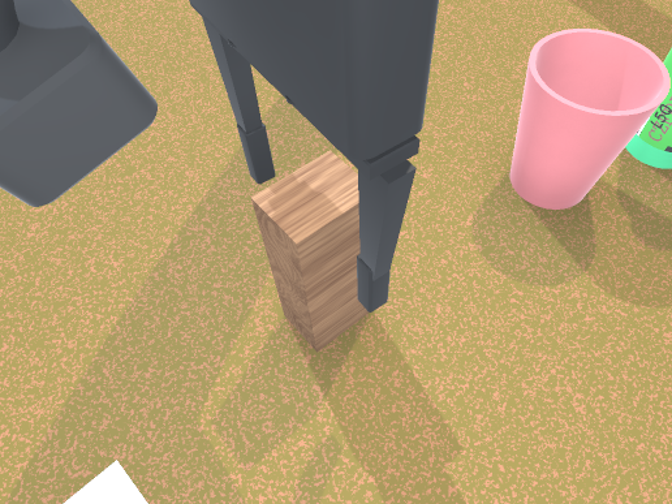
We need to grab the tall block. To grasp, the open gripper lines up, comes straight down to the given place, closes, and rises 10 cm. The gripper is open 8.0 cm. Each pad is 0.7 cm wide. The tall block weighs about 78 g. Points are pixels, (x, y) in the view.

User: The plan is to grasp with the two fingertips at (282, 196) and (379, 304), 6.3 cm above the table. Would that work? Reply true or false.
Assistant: true
